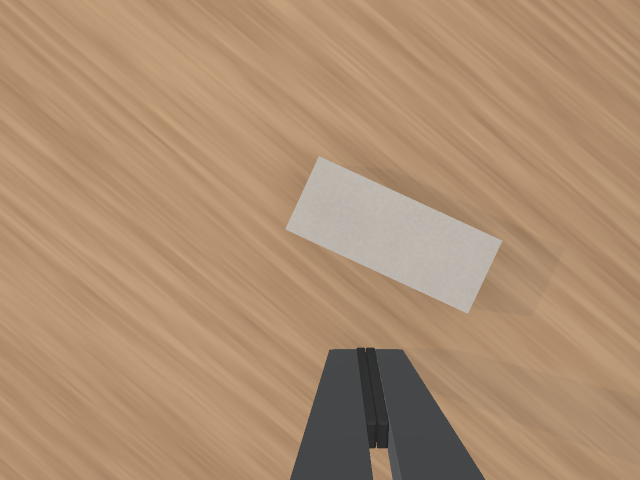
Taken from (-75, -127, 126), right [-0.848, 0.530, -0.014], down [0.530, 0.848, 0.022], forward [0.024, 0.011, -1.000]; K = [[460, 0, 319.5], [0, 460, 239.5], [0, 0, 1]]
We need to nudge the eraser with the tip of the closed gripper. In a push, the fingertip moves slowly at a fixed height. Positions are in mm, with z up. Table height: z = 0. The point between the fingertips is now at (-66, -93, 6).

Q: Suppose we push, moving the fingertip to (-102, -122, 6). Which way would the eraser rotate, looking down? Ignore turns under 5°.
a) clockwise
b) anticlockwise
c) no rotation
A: b

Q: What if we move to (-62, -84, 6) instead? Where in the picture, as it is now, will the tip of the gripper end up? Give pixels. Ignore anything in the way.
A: (371, 394)

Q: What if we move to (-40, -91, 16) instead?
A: (284, 431)
